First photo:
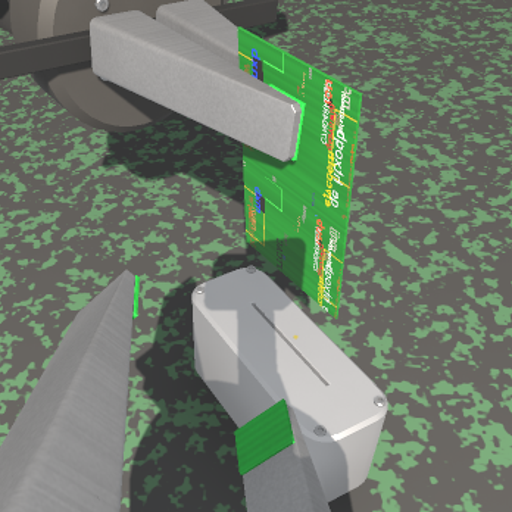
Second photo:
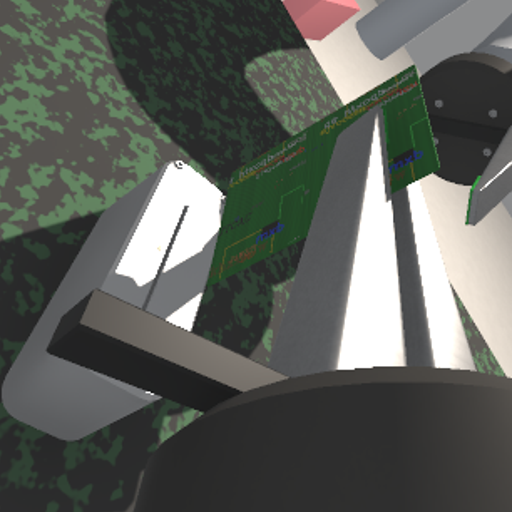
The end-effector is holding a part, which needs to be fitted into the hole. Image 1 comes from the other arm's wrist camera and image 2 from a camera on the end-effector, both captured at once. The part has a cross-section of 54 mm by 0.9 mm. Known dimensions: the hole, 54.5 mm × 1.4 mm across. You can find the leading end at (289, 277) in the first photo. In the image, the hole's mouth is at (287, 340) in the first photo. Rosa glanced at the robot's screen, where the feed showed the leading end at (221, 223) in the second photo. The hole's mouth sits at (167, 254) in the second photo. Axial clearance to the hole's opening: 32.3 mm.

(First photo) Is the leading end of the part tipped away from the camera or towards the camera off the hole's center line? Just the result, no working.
Away

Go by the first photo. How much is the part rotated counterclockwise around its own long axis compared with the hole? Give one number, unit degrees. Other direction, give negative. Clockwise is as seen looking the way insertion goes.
+4

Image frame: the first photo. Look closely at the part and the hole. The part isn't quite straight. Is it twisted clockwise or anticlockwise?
anticlockwise

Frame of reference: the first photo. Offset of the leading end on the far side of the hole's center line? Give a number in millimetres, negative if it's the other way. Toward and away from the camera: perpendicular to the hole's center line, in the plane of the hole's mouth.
+2

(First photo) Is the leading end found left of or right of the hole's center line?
Left

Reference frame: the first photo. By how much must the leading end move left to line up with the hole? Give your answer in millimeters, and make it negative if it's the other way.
-2
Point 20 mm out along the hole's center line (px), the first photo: (291, 305)
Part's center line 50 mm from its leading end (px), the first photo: (291, 165)
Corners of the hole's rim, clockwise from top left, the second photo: (185, 206), (187, 208), (144, 313), (141, 311)
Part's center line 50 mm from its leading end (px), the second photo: (332, 161)
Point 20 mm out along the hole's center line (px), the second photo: (200, 231)
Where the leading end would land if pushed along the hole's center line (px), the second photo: (165, 260)
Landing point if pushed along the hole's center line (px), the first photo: (283, 336)
